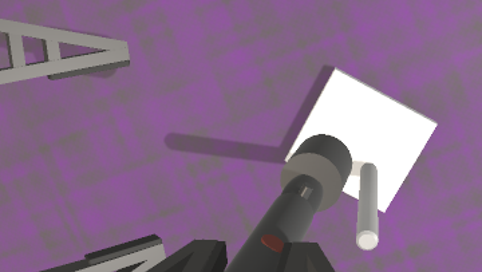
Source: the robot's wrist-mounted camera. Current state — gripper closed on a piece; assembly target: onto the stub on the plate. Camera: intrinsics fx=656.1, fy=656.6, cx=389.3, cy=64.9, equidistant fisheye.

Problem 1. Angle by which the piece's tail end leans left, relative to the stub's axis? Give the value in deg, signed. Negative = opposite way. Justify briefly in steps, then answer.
Leading end at [324, 161]
50 mm back along its center line: [274, 242]
If it were straight, that would be at [305, 243]
The difference has a component of 31.3 px left
At about 5.12 px/mm, that's 31.3 / 5.12 = 6.1 mm
Its tail end leans asin(6.1 / 50) = 7° that way, so its leading end points right
Final answer: 7

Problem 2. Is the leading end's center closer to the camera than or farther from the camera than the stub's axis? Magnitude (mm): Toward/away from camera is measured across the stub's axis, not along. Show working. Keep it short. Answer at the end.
Leading end at [324, 161], stub at [367, 241]
Gap along the axis ≈ 10.2 mm
Pushed straight on, it lands at [326, 149]
Its miss has a component of 86.9 px closer to the camera
Scale that way ≈ 3.22 px/mm
Offset = 86.9 / 3.22 = 27.0 mm
Final answer: closer, 27.0 mm

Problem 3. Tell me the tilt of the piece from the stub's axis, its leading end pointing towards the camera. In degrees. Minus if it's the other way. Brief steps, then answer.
Leading end at [324, 161]
50 mm back along its center line: [274, 242]
If it were straight, that would be at [305, 243]
The difference has a component of 3.4 px farther from the camera
At about 4.55 px/mm, that's 3.4 / 4.55 = 0.7 mm
Its tail end leans asin(0.7 / 50) = 1° that way, so its leading end points closer to the camera
Final answer: 1
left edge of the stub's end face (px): [358, 240]
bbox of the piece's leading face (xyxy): [296, 133, 352, 188]
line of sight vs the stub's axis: 26°
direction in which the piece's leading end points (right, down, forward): [0.10, -0.18, 0.98]
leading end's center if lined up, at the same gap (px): [366, 257]
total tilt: 7°
